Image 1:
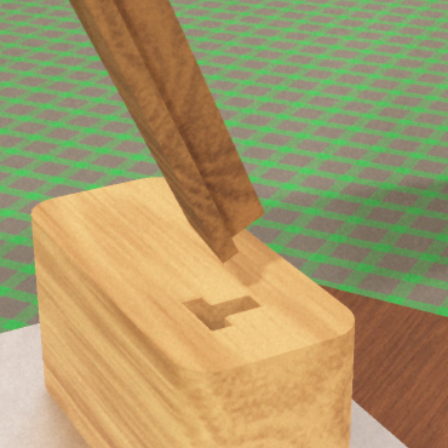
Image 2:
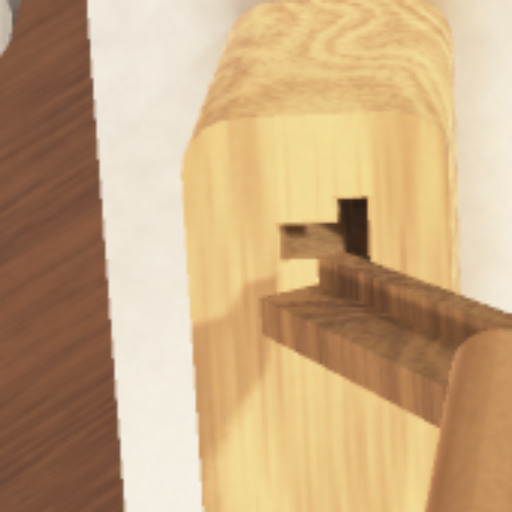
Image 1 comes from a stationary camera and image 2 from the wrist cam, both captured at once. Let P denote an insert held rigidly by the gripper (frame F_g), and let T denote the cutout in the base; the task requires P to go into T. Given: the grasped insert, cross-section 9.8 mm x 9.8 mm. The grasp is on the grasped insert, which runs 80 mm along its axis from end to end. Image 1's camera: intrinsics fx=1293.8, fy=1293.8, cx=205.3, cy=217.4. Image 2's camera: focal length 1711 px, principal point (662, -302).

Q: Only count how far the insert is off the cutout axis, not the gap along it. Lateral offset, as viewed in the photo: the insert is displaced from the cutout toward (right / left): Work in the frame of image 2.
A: Left
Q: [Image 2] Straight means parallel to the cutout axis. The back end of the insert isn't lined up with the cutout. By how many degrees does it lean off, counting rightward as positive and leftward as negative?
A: +23°
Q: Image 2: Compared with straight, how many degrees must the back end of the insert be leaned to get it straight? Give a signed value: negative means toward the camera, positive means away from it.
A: +24°
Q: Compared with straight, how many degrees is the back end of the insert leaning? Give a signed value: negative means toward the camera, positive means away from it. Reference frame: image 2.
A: -24°
